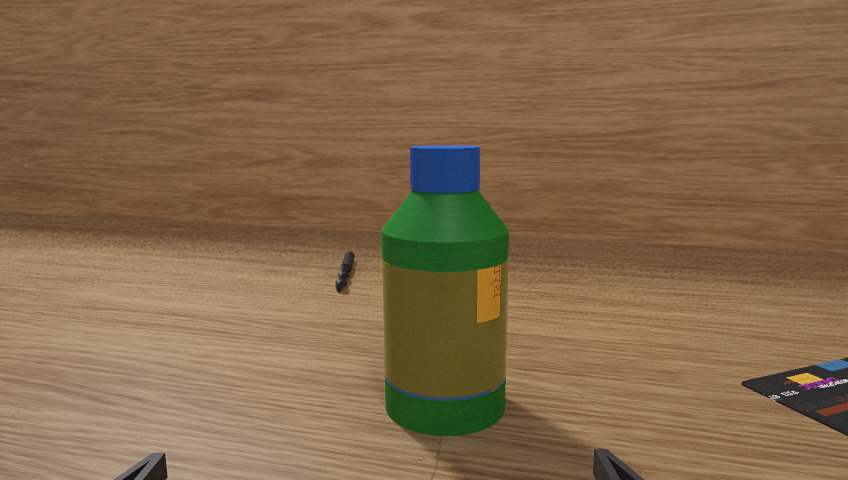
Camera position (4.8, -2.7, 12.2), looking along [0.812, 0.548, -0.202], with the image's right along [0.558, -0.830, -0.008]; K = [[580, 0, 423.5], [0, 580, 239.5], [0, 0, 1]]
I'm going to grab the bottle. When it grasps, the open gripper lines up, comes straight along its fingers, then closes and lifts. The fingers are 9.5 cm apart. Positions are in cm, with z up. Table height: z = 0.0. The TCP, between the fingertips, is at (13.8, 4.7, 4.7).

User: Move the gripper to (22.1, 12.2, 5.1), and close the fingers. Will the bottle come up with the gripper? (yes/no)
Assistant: no

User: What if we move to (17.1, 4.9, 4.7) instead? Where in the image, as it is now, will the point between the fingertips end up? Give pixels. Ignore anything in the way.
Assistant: (450, 402)

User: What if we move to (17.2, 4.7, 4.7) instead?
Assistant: (456, 403)
